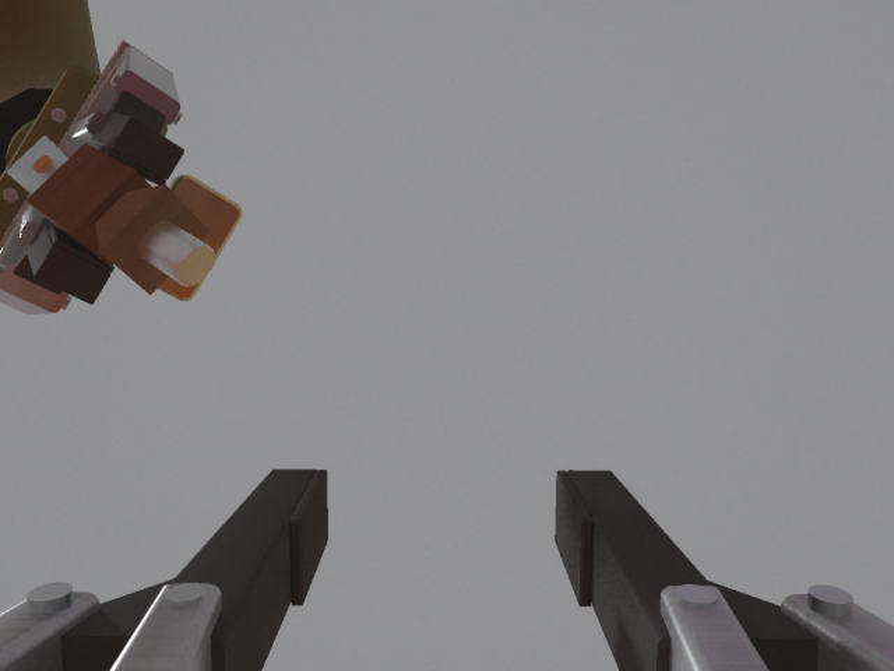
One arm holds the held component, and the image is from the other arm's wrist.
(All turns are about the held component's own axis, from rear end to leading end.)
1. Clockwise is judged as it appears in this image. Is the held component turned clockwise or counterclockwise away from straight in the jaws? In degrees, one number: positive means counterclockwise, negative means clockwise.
-14
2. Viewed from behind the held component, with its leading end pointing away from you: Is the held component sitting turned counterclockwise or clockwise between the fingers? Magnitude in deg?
counterclockwise, 14°
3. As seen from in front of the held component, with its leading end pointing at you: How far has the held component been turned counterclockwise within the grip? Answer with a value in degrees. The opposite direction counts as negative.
-14
